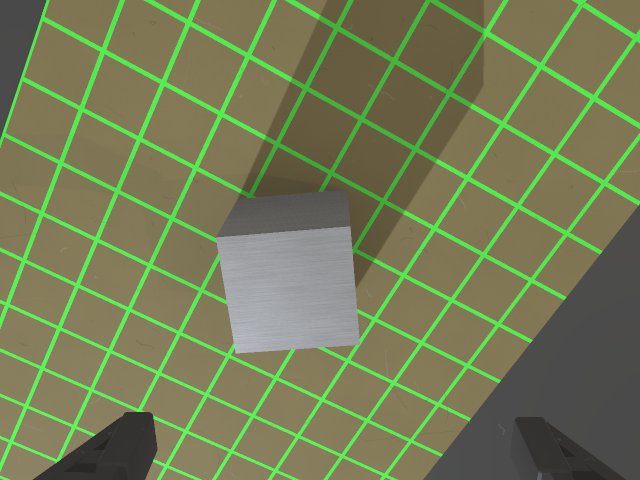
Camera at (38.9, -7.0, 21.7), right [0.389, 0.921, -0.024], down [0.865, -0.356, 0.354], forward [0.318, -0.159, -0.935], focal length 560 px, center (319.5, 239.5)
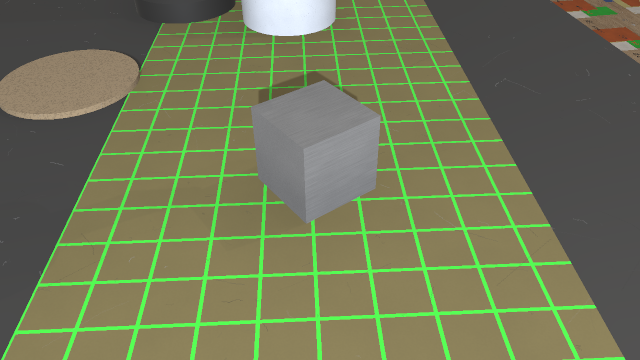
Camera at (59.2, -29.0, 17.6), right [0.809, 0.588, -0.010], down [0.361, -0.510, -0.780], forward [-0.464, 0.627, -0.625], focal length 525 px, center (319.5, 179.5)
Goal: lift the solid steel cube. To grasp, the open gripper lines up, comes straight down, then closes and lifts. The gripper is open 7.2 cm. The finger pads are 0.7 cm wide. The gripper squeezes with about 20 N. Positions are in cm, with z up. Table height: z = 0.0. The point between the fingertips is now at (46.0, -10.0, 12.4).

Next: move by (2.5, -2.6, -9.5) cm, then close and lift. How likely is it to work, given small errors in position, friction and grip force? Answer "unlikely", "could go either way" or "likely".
could go either way
